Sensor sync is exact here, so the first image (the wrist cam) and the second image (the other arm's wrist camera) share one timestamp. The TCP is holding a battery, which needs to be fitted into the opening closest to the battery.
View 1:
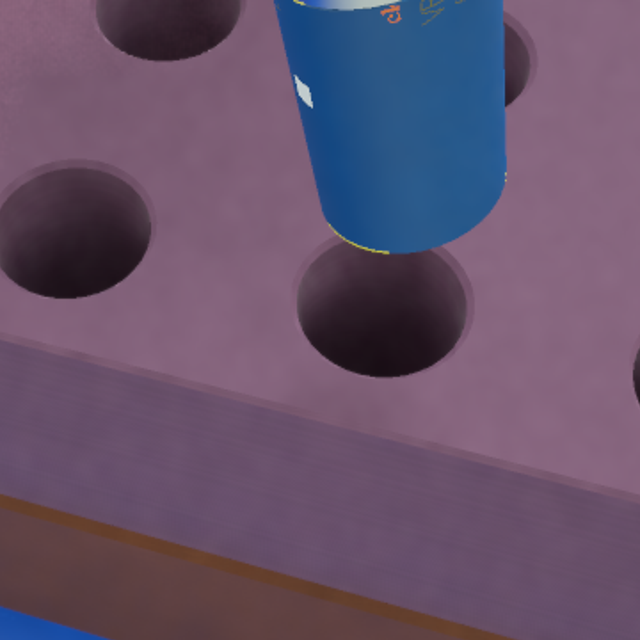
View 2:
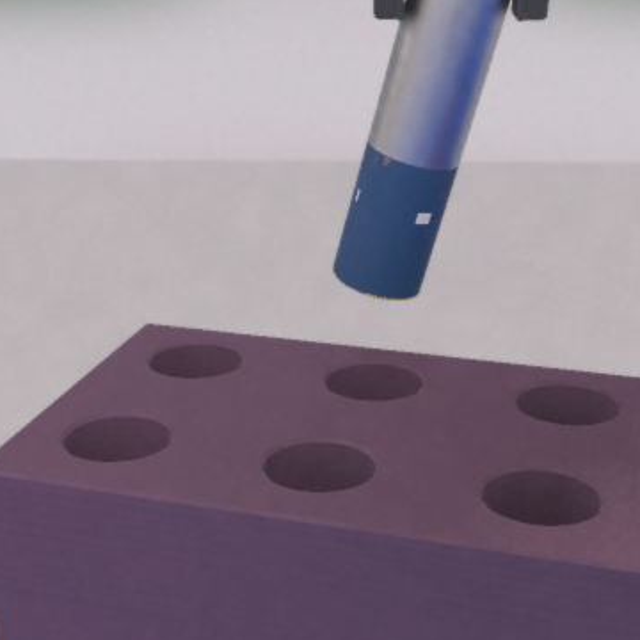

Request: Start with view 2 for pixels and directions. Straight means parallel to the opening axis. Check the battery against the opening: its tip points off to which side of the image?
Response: Left
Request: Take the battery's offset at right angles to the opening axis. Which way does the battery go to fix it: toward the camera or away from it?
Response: Toward the camera, 1 mm.
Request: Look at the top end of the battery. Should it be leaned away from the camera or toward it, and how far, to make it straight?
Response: Away from the camera, 4 degrees
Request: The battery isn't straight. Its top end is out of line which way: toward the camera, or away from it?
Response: toward
